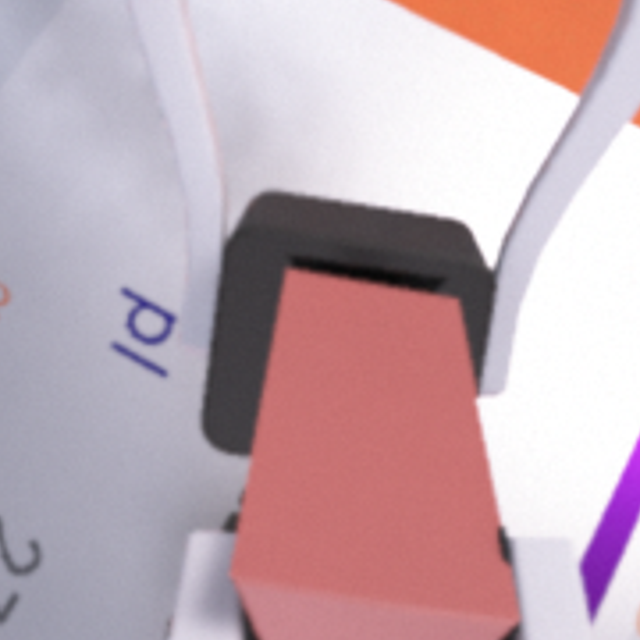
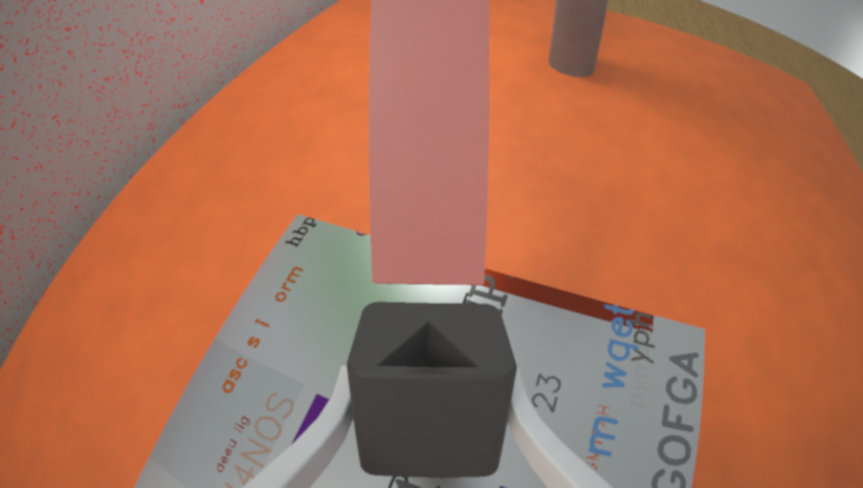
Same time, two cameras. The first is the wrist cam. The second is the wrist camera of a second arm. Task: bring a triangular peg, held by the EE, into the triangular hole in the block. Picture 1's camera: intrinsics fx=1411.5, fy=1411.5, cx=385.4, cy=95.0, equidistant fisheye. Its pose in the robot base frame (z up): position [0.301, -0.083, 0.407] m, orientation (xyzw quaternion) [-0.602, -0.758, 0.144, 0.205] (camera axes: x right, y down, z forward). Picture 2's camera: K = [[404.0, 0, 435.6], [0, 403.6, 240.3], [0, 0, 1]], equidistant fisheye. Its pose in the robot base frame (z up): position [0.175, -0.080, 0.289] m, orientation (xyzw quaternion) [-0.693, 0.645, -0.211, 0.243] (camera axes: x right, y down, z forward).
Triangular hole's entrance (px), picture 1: (360, 311)
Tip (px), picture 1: (363, 329)
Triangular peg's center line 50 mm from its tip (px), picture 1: (362, 468)
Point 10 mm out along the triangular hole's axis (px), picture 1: (360, 325)
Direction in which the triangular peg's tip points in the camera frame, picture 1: [-0.01, -0.17, 0.98]
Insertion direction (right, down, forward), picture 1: [-0.01, -0.07, 1.00]
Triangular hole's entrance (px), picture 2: (428, 349)
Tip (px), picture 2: (429, 275)
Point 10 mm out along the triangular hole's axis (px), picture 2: (428, 320)
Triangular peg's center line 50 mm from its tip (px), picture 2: (430, 71)
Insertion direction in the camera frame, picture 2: [-0.03, 0.94, 0.34]
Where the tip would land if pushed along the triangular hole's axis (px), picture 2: (427, 355)
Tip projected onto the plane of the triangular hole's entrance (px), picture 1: (364, 295)

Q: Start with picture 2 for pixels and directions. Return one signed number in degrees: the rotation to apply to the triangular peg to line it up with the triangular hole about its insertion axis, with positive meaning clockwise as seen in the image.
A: -2

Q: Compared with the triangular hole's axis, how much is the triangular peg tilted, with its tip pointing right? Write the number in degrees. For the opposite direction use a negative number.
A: +1

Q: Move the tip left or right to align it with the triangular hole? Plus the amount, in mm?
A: Right, 0.1 mm

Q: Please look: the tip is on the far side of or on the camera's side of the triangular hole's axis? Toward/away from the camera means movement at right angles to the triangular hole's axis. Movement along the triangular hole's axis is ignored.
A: Camera's side

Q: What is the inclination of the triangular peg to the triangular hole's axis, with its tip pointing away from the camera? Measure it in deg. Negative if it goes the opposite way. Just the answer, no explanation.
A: -6

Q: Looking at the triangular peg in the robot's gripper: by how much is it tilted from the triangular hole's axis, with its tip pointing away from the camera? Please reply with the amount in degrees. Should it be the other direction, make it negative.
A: -6
